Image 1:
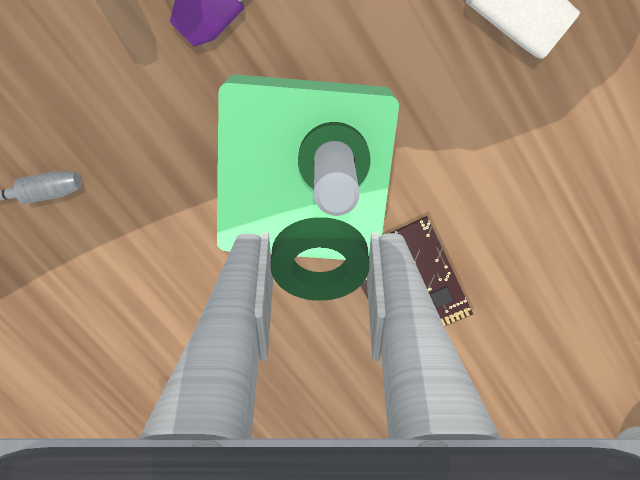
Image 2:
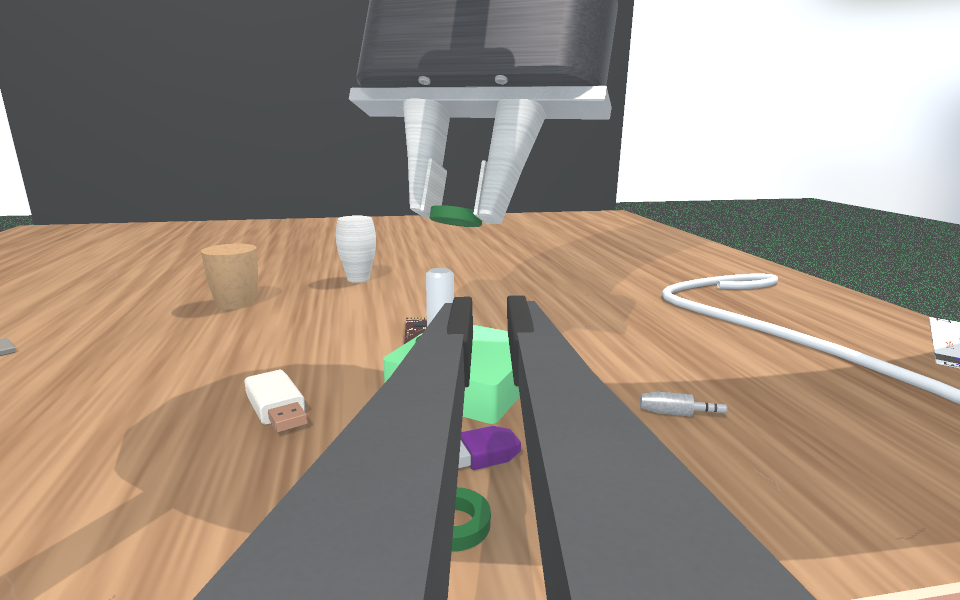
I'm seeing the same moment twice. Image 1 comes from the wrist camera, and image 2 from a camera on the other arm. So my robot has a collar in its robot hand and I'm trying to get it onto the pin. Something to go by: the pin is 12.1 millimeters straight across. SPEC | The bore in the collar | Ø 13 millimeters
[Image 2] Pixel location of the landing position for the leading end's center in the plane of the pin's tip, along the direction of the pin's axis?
(455,267)
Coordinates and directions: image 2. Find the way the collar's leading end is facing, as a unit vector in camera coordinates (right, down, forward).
[-0.13, 0.99, 0.00]
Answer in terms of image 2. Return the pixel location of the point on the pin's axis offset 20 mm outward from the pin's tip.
(439,224)
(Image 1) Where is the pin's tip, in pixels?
(336,196)
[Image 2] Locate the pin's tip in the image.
(439,270)
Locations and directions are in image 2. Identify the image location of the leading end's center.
(455,222)
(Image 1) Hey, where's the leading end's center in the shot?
(319,252)
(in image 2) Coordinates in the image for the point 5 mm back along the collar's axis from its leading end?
(457,210)
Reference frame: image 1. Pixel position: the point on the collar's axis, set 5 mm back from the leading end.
(320,268)
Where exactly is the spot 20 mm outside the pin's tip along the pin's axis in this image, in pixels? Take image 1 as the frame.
(339,225)
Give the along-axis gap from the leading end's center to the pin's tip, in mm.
20
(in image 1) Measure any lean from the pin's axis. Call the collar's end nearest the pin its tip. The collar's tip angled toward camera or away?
toward
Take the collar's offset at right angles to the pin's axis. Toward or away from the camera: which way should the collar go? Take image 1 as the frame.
Toward the camera
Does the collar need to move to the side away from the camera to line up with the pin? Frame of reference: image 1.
No
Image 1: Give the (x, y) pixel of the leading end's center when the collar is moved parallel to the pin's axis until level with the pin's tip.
(319,220)
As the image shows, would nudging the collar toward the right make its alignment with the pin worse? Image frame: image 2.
Yes
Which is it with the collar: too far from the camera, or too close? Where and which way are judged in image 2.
Too far from the camera, 4 mm.
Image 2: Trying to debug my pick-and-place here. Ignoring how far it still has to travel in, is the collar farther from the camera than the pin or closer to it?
Farther
